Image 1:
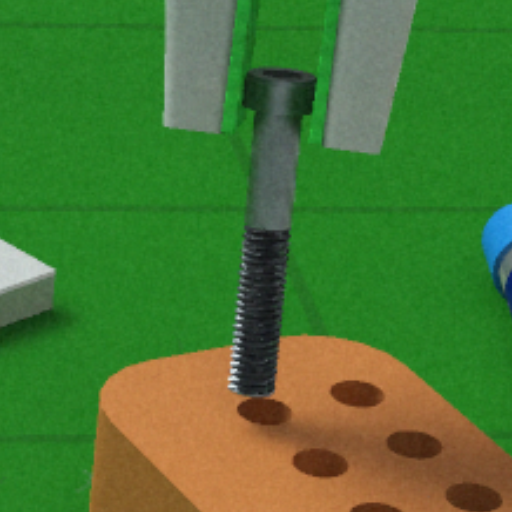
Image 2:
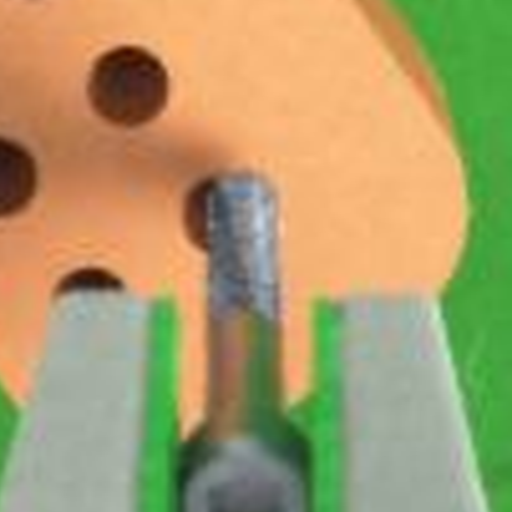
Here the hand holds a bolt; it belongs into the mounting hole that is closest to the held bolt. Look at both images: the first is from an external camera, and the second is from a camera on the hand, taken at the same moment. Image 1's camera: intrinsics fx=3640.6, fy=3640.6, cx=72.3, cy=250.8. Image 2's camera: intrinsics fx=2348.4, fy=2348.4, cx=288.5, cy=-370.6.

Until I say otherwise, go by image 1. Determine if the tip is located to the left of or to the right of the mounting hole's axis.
left
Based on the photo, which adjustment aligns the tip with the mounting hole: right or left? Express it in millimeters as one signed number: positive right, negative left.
2
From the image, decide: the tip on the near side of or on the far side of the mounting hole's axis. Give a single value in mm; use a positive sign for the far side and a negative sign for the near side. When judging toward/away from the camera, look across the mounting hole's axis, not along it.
-2
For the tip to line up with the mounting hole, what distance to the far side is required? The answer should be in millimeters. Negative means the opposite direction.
2
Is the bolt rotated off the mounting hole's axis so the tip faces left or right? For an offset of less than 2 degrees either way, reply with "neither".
neither
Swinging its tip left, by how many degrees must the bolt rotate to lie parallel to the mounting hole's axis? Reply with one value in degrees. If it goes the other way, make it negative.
1
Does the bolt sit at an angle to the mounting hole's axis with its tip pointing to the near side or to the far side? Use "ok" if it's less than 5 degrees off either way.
near side
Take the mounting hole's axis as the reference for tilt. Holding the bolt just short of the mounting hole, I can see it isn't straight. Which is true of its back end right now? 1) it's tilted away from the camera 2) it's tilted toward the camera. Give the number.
1
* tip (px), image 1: (251, 391)
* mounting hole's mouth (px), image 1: (264, 411)
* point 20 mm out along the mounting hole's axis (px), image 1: (285, 239)
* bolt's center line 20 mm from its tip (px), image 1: (269, 202)
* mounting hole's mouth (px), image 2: (222, 216)
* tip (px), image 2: (243, 200)
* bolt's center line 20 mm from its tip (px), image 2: (244, 366)
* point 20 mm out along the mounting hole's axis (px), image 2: (212, 318)
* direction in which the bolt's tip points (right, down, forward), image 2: [-0.02, -0.27, 0.96]
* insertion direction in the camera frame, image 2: [0.00, -0.06, 1.00]
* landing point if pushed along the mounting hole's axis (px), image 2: (244, 185)
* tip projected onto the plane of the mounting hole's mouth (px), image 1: (248, 419)
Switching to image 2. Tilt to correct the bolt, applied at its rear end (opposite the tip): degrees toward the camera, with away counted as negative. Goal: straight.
12°
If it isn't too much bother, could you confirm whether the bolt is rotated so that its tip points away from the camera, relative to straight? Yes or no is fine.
No
